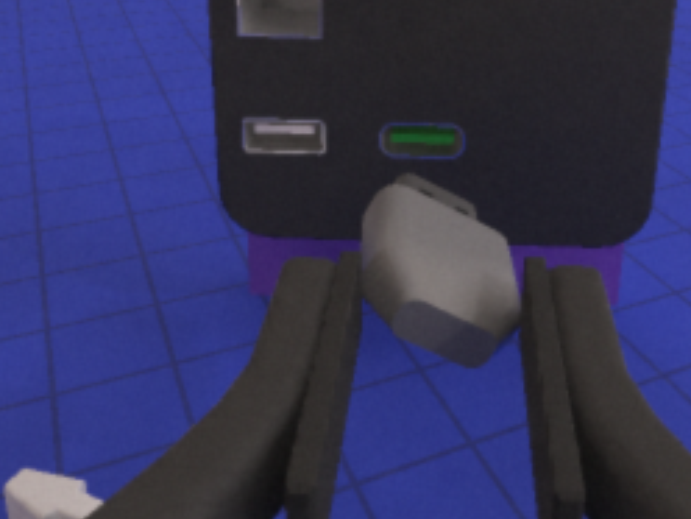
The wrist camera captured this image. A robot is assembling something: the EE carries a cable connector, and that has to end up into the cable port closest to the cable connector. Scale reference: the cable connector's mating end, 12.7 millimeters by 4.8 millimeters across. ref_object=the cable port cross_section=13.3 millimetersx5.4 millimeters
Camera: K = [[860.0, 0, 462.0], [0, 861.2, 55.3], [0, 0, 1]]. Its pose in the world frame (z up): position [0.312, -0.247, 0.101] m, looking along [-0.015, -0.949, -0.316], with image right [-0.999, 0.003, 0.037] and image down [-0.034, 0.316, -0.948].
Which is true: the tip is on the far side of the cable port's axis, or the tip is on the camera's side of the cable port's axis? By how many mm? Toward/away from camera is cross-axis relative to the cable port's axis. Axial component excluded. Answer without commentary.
0 mm

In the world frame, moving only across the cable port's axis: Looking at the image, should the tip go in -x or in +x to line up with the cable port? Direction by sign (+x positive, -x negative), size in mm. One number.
2

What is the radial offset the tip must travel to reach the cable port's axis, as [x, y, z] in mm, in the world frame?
[2.5, 0.0, -0.1]

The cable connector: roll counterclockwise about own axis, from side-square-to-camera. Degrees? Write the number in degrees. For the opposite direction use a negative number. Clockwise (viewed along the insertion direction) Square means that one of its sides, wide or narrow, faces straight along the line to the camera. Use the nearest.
-35

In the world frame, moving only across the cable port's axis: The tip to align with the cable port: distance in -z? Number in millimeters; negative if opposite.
0

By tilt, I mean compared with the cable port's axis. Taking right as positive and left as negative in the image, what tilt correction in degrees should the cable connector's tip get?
4°

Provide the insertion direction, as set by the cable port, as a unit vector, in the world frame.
[0.00, -1.00, 0.00]

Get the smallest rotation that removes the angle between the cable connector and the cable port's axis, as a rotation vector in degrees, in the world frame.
[1, 0, -4]

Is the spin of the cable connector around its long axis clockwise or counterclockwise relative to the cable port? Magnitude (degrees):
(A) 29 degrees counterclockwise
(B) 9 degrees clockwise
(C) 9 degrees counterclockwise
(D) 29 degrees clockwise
D

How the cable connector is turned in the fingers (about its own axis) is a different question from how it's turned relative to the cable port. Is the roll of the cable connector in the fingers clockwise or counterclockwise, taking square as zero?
Clockwise

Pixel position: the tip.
[433, 201]

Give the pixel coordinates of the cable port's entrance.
[422, 140]

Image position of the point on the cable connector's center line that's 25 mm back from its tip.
[442, 309]

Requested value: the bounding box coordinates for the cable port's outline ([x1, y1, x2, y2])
[381, 124, 462, 156]

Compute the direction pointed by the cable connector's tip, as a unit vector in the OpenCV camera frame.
[-0.07, -0.33, 0.94]

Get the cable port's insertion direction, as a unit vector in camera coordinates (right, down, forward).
[0.00, -0.32, 0.95]

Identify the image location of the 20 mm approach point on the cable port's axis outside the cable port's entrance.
[416, 199]

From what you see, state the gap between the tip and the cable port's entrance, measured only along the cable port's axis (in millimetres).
21 mm

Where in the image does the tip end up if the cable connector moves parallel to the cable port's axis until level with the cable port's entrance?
[437, 140]
